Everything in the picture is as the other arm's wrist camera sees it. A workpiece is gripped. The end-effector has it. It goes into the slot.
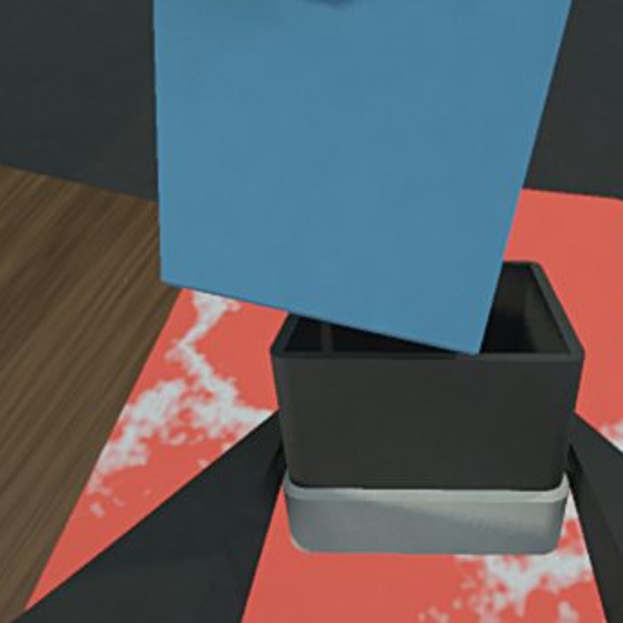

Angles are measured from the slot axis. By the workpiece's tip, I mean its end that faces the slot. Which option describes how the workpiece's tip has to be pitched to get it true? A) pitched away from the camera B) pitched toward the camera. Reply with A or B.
A
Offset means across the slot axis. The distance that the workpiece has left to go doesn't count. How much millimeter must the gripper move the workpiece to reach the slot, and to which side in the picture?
13.7 mm to the right
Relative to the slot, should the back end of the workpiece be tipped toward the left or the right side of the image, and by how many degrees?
Toward the left side, 11 degrees
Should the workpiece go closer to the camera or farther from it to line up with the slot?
Farther
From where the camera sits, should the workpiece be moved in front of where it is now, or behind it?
behind
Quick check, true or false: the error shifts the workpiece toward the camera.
True
